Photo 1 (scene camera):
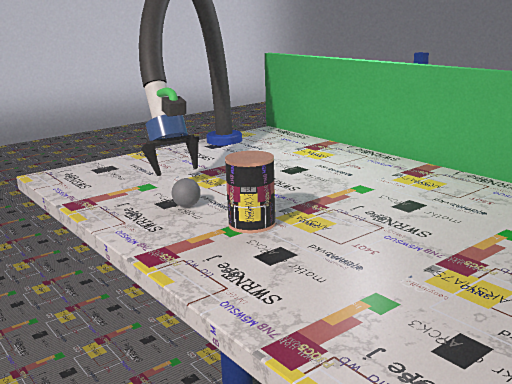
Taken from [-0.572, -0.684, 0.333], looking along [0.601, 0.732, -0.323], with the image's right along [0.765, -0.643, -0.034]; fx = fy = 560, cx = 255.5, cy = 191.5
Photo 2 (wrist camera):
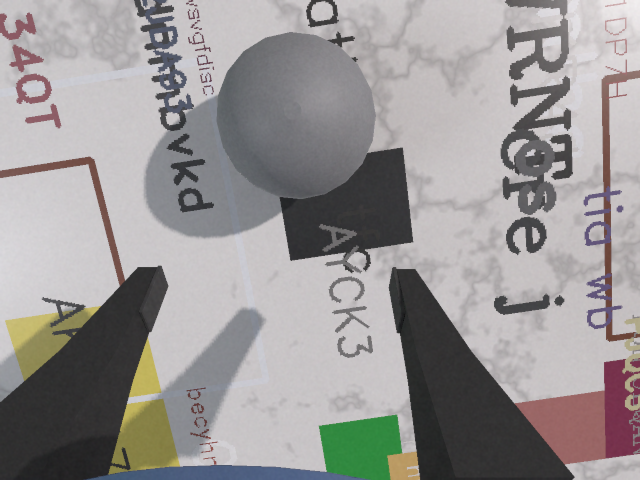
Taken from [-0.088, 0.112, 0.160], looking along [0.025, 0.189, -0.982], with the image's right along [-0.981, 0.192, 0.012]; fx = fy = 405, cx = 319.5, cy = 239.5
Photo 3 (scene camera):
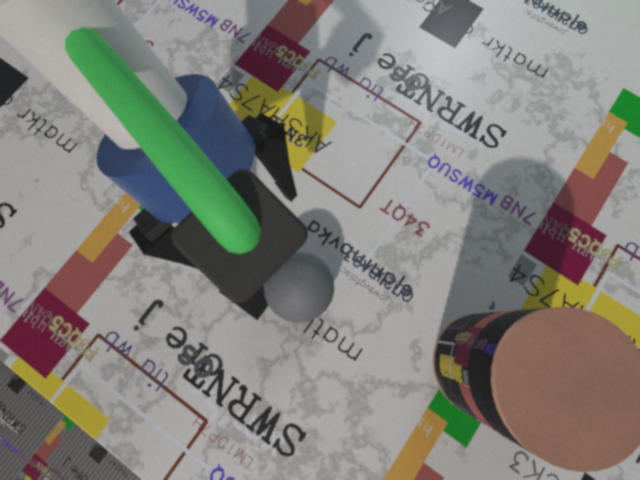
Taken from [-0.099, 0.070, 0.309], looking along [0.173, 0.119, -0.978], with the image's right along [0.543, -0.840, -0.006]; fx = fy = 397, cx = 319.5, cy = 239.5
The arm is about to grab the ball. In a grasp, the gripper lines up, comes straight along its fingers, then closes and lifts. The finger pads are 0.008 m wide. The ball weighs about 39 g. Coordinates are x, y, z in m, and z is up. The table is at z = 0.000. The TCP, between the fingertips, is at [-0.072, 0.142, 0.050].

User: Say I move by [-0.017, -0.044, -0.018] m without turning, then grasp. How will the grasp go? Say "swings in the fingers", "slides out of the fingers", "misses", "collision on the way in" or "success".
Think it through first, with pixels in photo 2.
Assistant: Open fingertips: [201, 110] and [410, 112]
Their height above the table: 0.032 m
Way in: clear.
The fingers overlap it by 0.019 m from their tips.
Width at the pads: 0.047 m
Once gripped, the pads press on it about 15° from head-on.
Weight: about 39 g
Center of mass: [296, 120]
The pads can hold that.
Answer: success

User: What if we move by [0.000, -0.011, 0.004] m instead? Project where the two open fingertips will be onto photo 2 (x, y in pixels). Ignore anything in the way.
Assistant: [149, 241] and [386, 243]

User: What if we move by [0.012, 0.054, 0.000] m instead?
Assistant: [172, 451] and [378, 451]
